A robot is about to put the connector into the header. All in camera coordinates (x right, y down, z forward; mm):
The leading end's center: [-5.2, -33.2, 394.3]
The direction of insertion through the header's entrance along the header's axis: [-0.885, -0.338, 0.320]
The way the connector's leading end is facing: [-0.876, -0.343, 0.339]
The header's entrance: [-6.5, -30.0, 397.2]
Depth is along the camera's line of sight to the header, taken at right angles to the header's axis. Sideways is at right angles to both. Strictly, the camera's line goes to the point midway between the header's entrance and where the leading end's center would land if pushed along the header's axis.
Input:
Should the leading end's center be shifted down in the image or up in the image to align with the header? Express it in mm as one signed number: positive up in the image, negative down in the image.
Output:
-4
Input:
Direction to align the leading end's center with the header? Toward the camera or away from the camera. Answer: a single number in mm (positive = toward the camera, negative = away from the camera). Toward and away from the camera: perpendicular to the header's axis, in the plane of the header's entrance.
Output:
-2
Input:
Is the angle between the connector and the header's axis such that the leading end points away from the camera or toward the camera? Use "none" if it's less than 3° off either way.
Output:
none
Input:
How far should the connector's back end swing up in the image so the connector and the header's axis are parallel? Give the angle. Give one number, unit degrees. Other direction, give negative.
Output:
0.4
